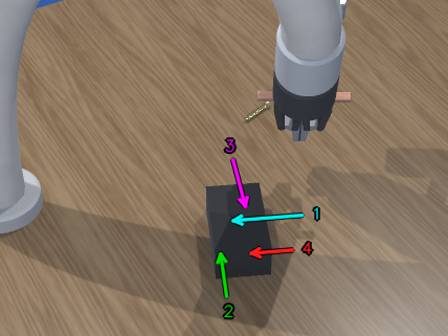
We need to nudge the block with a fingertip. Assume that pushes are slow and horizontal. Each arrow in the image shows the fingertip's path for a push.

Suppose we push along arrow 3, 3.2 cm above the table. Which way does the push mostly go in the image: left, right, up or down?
down

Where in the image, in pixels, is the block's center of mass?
(237, 229)

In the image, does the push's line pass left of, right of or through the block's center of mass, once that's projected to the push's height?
Right of it

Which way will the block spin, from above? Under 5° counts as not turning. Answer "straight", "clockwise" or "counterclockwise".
clockwise
